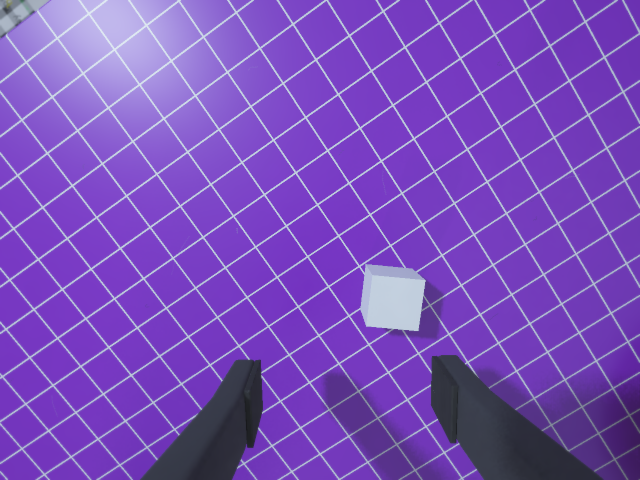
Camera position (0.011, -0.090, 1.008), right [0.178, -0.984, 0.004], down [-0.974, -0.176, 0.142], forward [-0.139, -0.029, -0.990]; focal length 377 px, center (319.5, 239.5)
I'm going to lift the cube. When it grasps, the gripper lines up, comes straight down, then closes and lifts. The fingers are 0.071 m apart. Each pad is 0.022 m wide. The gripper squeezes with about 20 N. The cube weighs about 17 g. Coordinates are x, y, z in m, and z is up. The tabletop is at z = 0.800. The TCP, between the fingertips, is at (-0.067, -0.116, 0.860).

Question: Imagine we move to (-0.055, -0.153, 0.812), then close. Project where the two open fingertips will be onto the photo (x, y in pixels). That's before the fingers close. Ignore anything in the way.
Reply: (346, 329) and (476, 326)

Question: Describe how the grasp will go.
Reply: It's held firmly, and lifts cleanly.

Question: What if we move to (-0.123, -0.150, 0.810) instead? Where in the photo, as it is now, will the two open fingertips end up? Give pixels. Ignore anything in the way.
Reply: (318, 438) and (442, 436)

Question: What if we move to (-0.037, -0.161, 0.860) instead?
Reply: (382, 335) and (554, 332)

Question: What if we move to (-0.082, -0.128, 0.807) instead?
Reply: (293, 363) and (418, 360)

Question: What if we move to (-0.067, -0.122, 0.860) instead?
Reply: (277, 386) and (445, 383)

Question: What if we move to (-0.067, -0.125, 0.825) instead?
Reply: (290, 351) and (428, 348)

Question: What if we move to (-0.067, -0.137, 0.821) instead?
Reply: (313, 351) and (448, 348)
